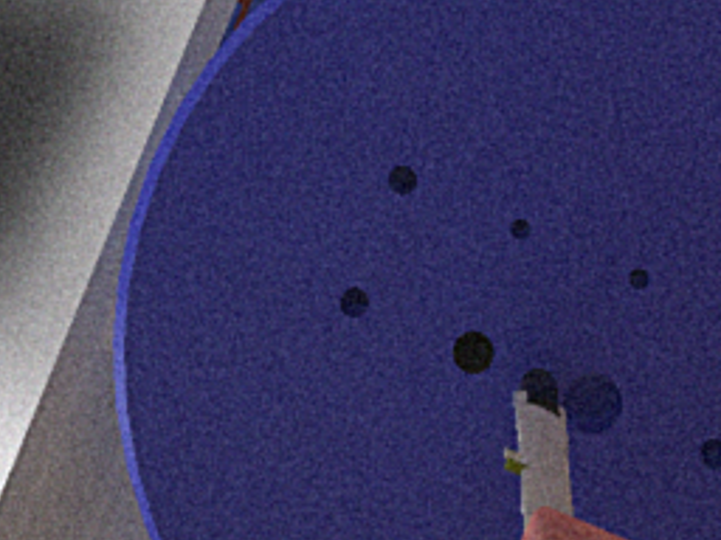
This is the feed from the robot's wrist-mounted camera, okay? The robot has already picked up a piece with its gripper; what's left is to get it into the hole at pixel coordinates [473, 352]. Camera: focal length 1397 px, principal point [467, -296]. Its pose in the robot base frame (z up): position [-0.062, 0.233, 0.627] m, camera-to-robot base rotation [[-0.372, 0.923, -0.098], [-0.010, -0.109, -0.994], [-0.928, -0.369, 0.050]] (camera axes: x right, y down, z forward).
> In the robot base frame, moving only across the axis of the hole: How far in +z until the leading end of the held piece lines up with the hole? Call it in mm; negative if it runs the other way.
9.0
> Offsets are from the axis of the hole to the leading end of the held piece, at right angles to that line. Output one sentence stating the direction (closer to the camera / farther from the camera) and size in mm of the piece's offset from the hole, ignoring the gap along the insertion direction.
The piece is 3.9 mm farther from the camera.
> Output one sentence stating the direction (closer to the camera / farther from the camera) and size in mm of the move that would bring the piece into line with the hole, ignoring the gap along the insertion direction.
Move it 3.9 mm closer to the camera.
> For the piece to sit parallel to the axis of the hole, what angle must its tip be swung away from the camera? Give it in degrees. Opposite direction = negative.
4.9
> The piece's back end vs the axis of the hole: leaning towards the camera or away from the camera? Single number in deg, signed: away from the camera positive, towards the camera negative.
4.9
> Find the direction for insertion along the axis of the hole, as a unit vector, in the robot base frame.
[0.00, -1.00, 0.00]
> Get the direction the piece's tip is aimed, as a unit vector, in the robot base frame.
[-0.08, -1.00, 0.03]
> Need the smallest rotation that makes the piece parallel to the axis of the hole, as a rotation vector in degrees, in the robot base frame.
[2, 0, 5]
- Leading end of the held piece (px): [538, 385]
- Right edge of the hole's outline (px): [494, 351]
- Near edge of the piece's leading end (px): [537, 367]
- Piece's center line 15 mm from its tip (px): [543, 445]
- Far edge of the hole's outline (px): [474, 374]
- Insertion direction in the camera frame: [0.01, 0.11, 0.99]
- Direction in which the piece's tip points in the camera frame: [0.01, 0.02, 1.00]
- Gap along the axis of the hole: 1.4 mm
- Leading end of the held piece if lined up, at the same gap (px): [473, 356]
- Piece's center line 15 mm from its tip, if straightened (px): [543, 434]
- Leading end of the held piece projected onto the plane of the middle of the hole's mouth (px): [537, 381]
